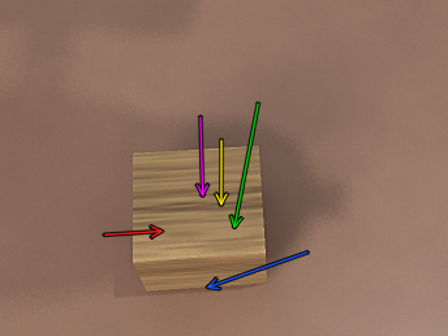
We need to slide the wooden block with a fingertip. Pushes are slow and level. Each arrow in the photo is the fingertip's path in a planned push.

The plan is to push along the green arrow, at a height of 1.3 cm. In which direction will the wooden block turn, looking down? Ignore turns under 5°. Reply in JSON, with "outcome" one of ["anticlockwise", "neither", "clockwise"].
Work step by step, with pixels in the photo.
The push goes from (258, 103) to (234, 227).
In the photo, it goes mostly down.
The center of mass is at (201, 219). Projected to the push's height, it's at (202, 225).
The push's line passes right of the center of mass.
Pushing down, right of the center of mass, turns it clockwise.
Answer: {"outcome": "clockwise"}
